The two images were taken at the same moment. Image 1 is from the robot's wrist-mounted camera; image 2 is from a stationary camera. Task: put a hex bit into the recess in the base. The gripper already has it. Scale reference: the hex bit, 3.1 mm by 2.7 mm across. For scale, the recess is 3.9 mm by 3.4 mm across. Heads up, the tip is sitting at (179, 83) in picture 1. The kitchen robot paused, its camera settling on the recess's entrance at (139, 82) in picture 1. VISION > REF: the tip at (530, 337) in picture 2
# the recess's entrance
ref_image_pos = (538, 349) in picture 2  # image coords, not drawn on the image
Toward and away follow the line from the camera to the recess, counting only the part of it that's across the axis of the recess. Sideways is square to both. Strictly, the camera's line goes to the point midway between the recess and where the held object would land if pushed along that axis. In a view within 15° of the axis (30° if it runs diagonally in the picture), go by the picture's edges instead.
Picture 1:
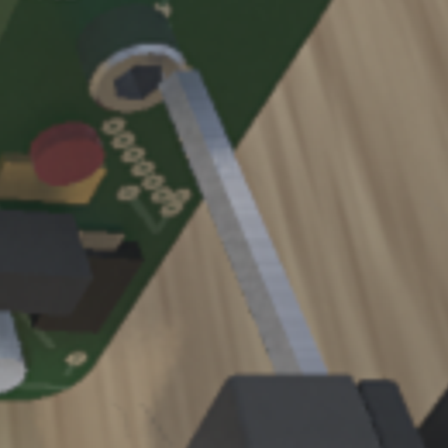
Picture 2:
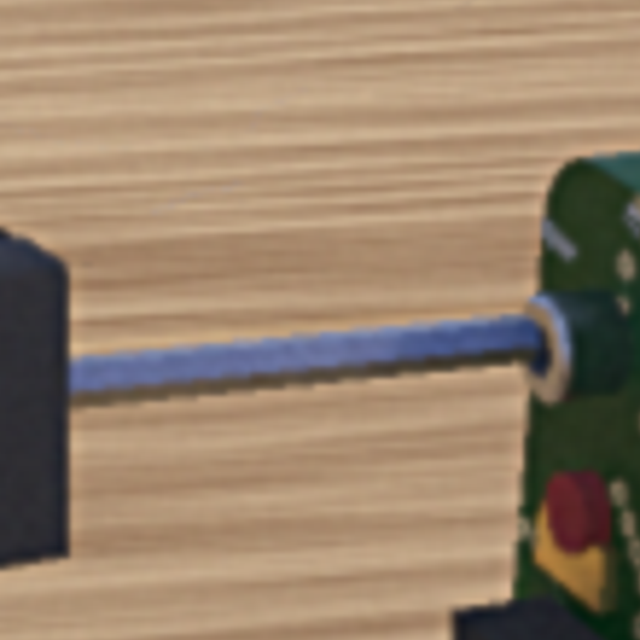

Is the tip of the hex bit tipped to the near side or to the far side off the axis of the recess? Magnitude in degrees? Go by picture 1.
far side, 1 deg
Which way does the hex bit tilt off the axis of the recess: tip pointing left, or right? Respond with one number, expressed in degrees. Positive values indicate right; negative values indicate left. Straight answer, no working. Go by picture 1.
-1
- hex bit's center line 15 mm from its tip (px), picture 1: (243, 234)
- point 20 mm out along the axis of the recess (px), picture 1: (215, 291)
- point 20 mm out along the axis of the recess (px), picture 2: (242, 388)
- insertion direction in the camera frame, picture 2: [0.92, -0.13, 0.37]
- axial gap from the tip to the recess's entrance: 1.7 mm
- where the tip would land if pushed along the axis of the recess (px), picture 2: (554, 334)
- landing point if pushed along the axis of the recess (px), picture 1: (173, 67)
